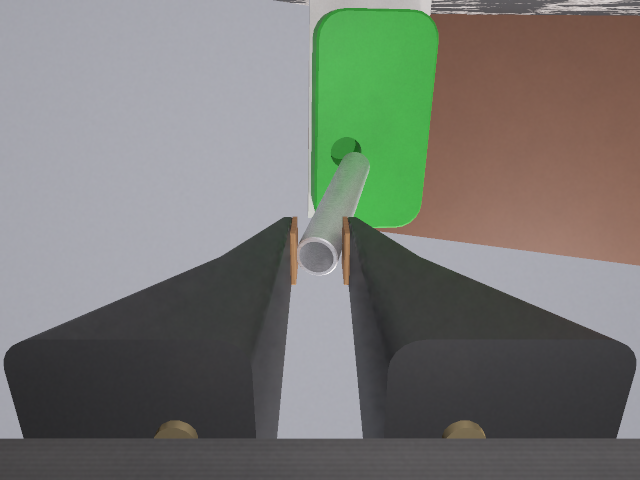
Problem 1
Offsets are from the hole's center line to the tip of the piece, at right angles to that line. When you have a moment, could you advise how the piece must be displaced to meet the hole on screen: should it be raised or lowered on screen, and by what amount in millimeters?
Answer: Raised, 3.6 mm
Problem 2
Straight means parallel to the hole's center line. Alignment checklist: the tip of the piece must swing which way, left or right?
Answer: left
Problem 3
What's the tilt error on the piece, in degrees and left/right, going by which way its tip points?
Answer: 17° right
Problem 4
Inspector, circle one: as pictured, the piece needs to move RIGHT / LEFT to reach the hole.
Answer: Left
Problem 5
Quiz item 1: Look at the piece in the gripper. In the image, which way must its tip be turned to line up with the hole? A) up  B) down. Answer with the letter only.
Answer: B
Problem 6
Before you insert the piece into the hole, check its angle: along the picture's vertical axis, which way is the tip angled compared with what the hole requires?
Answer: Up
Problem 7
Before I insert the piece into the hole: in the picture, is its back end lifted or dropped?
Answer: Dropped
